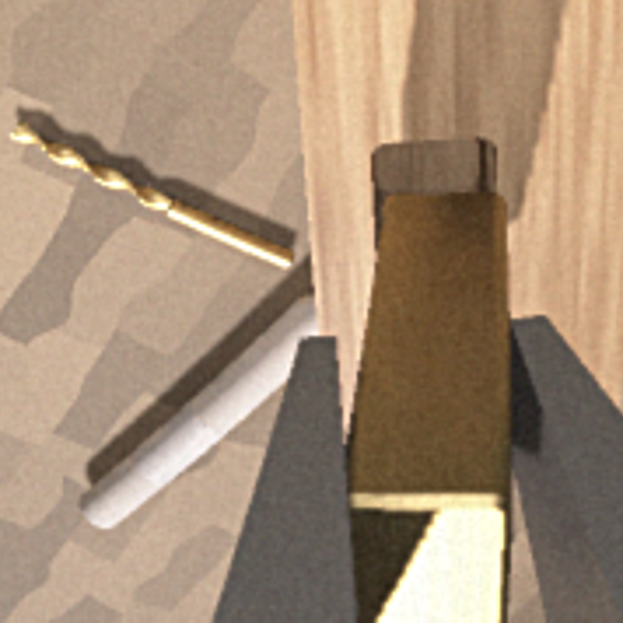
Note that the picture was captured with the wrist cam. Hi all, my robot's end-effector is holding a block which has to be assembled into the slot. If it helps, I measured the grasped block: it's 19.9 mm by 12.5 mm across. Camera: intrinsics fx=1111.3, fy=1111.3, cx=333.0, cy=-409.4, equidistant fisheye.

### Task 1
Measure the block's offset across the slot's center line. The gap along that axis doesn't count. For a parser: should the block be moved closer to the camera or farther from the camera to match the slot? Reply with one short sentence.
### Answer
It should be moved closer to the camera.
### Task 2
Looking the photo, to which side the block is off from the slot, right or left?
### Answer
Right
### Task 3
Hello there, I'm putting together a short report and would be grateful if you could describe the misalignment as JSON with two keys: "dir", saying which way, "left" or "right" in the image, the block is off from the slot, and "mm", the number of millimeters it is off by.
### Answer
{"dir": "right", "mm": 0.6}
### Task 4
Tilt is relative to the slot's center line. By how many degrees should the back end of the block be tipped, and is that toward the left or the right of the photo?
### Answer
5°, toward the right.
